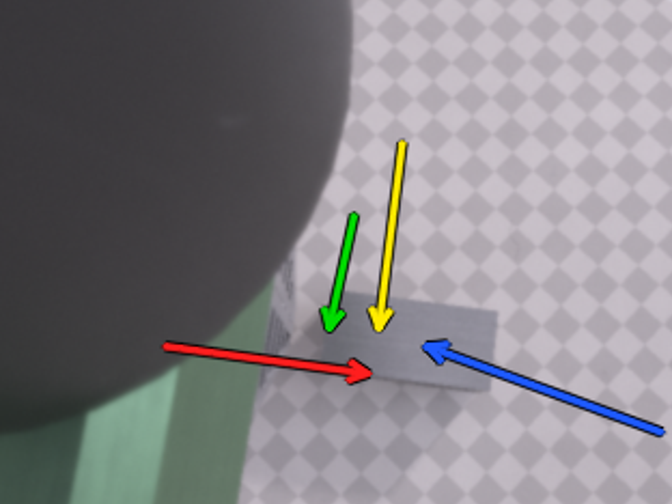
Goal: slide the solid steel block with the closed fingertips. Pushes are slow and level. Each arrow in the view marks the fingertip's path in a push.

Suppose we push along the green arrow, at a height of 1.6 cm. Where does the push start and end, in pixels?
From (354, 215) to (329, 328)

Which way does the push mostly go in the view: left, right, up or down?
down

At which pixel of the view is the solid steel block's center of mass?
(406, 343)

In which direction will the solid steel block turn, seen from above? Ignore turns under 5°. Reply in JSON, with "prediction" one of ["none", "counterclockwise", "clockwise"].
{"prediction": "counterclockwise"}
